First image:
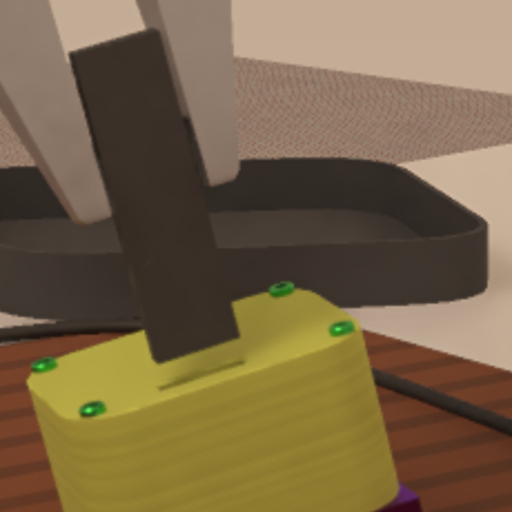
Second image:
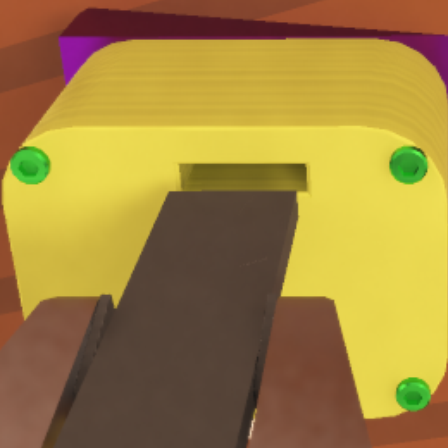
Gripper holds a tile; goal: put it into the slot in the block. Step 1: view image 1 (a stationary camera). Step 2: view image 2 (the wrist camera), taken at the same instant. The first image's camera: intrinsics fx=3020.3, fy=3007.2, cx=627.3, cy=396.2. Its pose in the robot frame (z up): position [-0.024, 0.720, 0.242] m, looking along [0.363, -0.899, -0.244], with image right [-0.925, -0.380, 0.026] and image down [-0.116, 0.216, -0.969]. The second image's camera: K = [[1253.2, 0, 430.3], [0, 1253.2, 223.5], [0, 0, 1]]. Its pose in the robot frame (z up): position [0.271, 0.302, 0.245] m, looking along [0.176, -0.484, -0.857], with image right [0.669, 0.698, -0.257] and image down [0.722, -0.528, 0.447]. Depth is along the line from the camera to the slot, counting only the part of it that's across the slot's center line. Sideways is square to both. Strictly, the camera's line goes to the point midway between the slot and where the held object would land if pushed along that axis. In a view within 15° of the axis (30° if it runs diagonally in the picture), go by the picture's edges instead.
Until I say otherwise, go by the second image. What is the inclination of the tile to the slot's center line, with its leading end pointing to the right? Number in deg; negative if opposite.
0

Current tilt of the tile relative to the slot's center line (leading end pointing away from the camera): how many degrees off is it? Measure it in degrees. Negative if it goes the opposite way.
+1

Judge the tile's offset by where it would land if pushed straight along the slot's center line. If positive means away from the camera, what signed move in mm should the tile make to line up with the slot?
-2 mm

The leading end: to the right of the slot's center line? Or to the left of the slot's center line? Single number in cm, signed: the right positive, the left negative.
0.0

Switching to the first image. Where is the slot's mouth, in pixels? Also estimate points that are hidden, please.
(201, 373)

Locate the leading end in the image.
(196, 349)

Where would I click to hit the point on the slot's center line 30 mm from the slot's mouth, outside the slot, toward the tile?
(165, 235)

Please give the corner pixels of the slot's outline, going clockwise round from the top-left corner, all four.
(156, 384), (240, 357), (247, 362), (162, 389)

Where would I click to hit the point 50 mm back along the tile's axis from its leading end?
(134, 117)

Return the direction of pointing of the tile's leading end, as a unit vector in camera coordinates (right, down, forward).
[0.20, 0.92, 0.34]

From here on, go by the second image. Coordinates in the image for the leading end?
(234, 203)

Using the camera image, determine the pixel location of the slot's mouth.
(242, 179)

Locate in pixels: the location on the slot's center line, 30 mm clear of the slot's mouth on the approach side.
(206, 284)

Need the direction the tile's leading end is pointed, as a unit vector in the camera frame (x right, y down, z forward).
[0.01, -0.45, 0.89]

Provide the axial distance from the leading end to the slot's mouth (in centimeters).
0.5 cm

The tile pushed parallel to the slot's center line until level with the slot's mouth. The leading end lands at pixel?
(239, 188)

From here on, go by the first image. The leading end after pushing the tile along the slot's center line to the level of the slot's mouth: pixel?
(202, 371)

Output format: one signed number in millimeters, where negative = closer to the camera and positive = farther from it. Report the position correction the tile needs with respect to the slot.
-2

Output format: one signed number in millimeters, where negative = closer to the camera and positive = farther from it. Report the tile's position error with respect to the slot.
2
